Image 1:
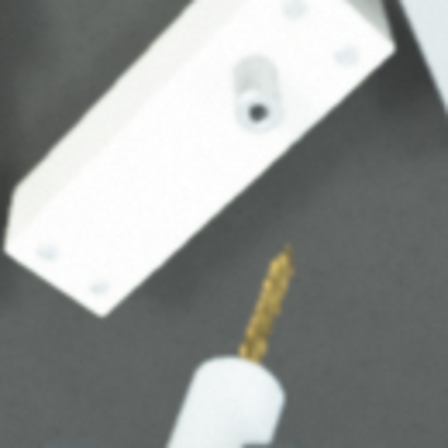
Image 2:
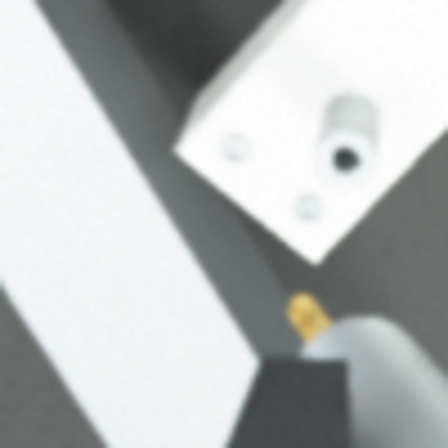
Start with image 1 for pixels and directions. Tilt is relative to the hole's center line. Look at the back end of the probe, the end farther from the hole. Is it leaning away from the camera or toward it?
Away
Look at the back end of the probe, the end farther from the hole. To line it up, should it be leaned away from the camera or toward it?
Toward it
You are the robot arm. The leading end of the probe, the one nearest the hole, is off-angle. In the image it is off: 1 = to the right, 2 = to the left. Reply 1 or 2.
1
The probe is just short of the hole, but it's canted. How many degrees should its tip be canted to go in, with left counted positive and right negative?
+19°
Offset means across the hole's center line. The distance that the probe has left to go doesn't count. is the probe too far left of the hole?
no
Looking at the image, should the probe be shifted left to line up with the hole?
Yes
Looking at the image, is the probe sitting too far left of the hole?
No
